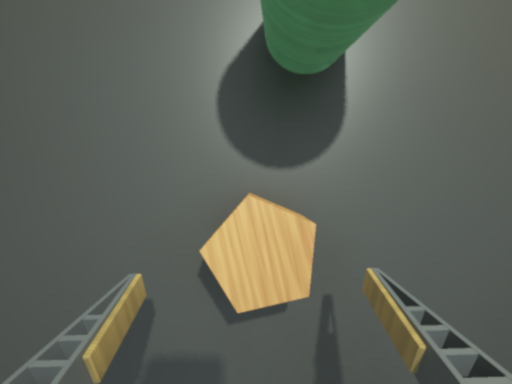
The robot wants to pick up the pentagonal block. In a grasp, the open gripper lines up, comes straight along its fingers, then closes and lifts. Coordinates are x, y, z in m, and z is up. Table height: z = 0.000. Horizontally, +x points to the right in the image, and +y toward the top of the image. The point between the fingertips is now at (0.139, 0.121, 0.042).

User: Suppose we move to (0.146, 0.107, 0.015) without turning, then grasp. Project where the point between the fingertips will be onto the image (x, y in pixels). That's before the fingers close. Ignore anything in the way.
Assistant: (266, 285)

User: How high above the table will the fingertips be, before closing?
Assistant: 0.015 m

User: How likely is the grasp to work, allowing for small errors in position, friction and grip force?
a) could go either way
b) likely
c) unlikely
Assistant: a

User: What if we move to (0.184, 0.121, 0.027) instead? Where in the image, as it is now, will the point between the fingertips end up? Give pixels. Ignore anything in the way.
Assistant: (337, 270)

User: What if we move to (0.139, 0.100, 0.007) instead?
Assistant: (254, 291)

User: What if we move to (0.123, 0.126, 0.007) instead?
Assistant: (229, 251)

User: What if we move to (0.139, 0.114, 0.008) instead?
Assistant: (254, 270)

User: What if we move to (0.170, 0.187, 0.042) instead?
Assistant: (320, 142)
